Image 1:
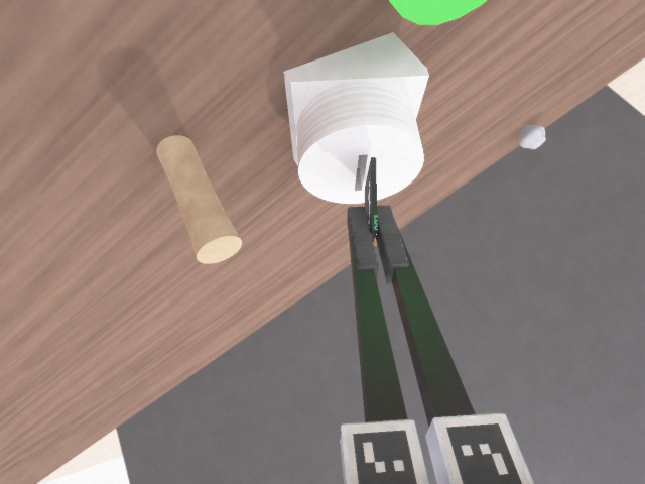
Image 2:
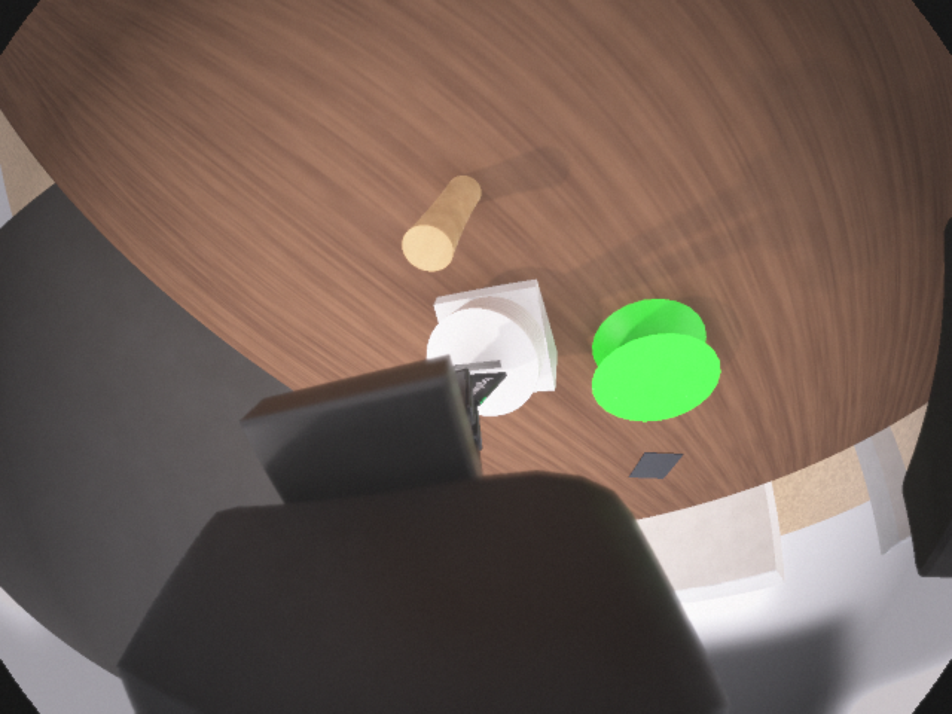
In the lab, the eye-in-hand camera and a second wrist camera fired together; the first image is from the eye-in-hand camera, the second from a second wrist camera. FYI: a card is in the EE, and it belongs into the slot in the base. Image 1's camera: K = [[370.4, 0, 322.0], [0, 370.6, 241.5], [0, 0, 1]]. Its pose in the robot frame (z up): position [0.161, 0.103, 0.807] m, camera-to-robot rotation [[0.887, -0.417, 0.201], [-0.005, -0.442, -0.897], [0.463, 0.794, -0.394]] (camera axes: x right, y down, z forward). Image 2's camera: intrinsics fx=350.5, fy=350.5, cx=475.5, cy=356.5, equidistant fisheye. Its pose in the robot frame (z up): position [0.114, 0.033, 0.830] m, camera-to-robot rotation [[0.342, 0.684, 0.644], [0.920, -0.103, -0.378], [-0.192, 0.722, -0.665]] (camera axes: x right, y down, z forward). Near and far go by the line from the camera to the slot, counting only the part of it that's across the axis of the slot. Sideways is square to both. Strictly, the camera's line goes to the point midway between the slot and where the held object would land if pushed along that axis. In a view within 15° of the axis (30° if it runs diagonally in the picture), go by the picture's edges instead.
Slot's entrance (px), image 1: (360, 174)
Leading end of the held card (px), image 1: (369, 174)
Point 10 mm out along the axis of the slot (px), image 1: (363, 193)
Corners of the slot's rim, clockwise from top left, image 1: (358, 155), (367, 154), (362, 190), (354, 191)
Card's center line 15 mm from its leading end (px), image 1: (370, 205)
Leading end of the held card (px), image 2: (481, 375)
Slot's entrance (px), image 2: (474, 366)
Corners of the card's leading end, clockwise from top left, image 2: (457, 374), (506, 371), (507, 376), (458, 378)
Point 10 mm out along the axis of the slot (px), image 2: (467, 375)
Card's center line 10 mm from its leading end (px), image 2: (473, 383)
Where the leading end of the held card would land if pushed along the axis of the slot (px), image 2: (483, 372)
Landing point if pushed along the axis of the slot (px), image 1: (368, 168)
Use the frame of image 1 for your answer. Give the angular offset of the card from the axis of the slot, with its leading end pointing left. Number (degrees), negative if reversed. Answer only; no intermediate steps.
-6
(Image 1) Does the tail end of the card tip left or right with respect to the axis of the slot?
Left
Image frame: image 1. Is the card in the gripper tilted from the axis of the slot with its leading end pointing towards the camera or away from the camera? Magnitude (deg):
2° towards
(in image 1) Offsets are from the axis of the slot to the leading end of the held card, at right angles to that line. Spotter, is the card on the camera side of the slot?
Yes
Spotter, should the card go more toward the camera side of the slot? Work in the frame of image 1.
No
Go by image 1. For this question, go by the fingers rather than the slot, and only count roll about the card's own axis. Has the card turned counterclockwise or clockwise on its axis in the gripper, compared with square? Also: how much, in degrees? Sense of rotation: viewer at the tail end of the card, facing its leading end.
0°
